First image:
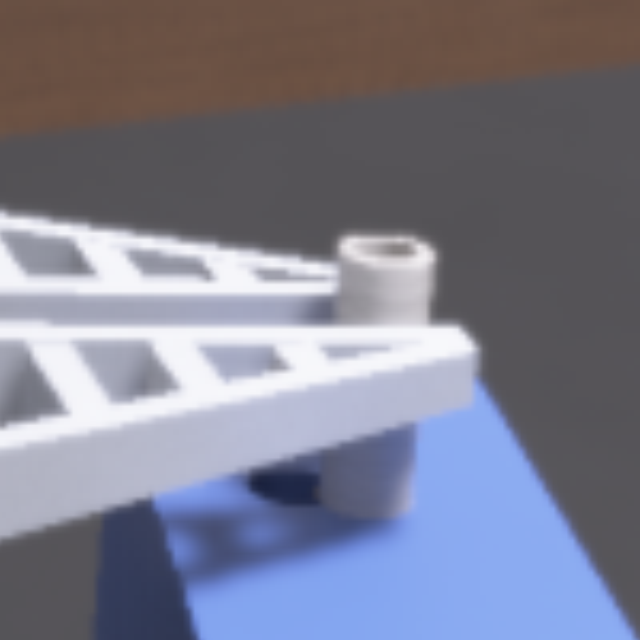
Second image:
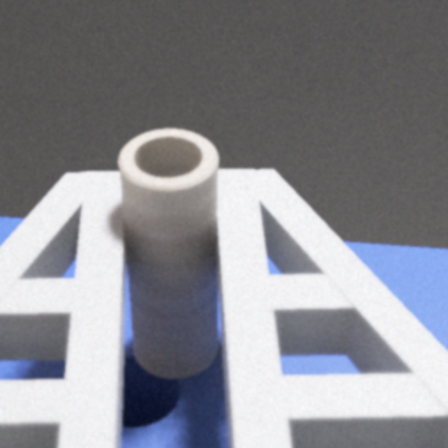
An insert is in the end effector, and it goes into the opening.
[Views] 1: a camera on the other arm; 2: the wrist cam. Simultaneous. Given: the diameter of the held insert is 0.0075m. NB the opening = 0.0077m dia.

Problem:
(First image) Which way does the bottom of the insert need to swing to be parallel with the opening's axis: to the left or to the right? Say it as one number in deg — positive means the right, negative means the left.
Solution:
0
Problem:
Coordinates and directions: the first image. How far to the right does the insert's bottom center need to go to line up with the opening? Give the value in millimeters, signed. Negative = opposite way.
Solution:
-5.6
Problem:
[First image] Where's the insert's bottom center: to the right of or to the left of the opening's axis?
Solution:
Right
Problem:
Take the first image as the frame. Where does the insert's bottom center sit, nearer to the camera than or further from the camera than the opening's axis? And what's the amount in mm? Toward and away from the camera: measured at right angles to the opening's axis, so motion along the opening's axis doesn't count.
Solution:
Nearer, 1.7 mm
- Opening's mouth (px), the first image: (294, 487)
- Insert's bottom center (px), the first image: (364, 500)
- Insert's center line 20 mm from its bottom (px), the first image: (385, 259)
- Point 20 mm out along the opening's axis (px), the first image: (315, 249)
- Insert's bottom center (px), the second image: (175, 345)
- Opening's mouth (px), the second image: (134, 390)
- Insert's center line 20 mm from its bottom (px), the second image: (168, 165)
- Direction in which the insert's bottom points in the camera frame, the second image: [0.03, 0.79, 0.62]
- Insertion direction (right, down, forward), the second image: [0.01, 0.79, 0.61]
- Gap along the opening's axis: 0.2 mm
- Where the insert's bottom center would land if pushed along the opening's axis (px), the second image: (175, 347)
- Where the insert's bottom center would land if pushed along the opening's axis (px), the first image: (364, 503)
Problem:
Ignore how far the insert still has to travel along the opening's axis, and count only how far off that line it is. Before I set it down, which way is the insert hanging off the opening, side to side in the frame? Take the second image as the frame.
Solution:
Right
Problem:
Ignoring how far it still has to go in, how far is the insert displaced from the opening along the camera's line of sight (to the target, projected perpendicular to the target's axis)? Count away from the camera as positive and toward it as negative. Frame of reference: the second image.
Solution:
+4.6 mm
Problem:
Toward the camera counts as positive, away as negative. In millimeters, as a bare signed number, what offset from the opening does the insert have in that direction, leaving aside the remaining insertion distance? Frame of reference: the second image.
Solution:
-4.6
